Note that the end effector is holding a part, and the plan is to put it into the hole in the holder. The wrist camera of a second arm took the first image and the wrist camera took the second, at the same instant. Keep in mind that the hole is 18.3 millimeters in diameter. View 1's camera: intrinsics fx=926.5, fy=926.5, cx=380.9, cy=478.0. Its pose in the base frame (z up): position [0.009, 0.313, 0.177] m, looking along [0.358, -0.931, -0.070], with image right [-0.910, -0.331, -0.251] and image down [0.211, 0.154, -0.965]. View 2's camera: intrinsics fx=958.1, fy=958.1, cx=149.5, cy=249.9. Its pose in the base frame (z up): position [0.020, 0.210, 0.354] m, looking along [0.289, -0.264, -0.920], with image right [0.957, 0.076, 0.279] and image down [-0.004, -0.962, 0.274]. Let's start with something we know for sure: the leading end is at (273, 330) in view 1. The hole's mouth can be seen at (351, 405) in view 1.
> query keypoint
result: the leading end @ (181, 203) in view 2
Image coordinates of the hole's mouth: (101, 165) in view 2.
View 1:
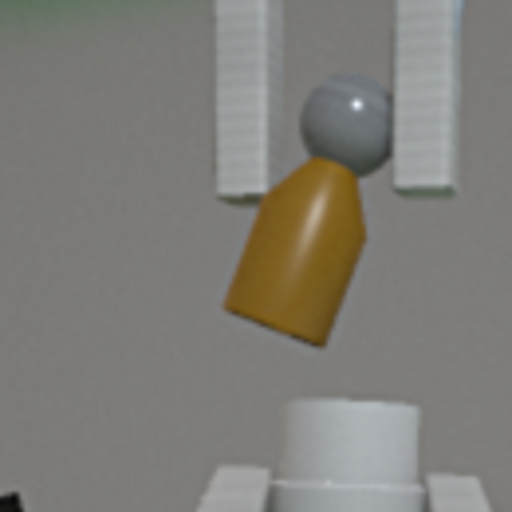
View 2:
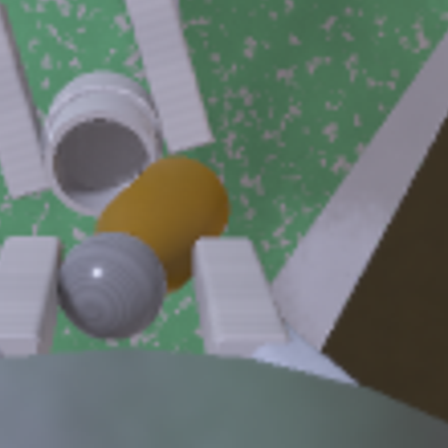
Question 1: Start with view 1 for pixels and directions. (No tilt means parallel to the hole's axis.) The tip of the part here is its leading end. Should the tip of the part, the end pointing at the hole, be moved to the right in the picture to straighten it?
Yes

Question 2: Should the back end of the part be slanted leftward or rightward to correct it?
It should be slanted leftward.

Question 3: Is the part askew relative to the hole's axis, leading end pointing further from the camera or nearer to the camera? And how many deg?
7° further

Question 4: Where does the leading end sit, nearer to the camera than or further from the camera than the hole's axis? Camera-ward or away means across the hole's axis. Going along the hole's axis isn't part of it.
further

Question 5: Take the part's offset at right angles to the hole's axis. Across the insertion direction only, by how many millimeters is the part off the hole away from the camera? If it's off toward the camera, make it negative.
+8 mm

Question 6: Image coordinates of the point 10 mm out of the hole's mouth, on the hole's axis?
(353, 342)

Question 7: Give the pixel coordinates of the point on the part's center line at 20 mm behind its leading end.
(316, 214)

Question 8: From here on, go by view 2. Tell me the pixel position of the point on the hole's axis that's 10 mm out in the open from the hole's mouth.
(99, 183)

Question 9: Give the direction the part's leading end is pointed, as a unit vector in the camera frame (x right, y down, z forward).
[0.33, -0.39, 0.86]

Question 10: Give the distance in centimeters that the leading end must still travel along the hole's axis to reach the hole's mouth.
1.2 cm

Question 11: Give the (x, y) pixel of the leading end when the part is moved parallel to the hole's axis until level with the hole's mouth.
(178, 179)

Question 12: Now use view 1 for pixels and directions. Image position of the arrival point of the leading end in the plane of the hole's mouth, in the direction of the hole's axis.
(270, 405)

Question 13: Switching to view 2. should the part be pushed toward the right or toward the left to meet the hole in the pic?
toward the left
